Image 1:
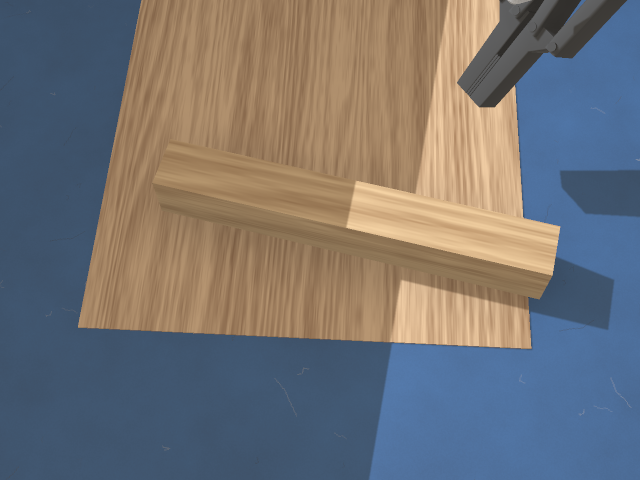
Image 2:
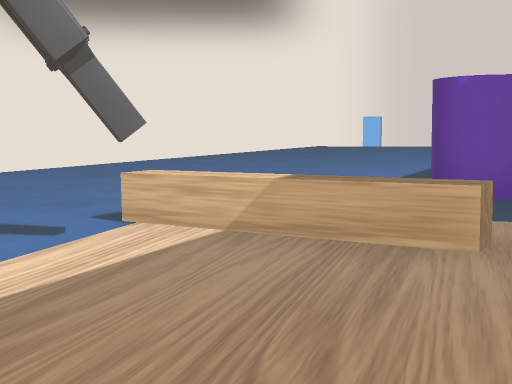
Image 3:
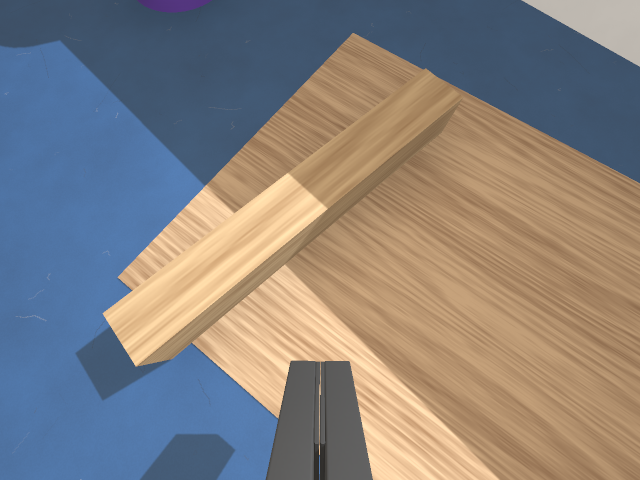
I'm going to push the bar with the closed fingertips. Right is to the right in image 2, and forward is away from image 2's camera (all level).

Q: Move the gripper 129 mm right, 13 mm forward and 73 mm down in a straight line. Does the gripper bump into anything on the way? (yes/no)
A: yes
